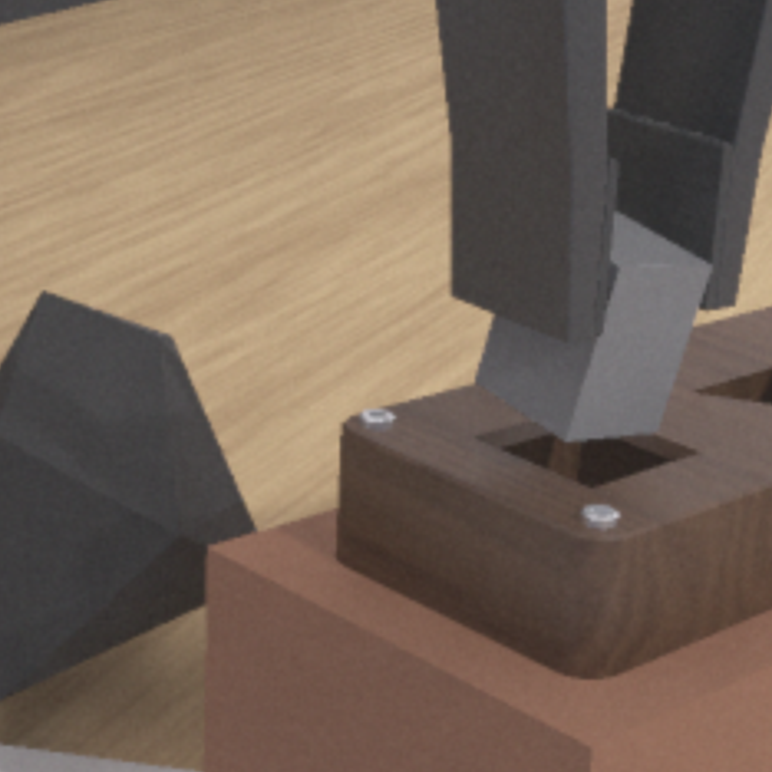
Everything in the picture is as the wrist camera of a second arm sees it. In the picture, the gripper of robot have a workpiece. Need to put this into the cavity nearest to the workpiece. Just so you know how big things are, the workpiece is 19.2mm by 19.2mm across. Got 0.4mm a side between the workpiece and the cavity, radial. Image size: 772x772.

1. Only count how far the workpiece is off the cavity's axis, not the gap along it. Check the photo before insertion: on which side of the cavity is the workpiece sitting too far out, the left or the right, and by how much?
The left, 3.5 mm
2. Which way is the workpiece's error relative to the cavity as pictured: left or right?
Left
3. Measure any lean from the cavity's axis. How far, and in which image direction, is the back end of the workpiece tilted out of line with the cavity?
12° to the right
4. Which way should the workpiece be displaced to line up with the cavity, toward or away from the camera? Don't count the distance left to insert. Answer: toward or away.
away
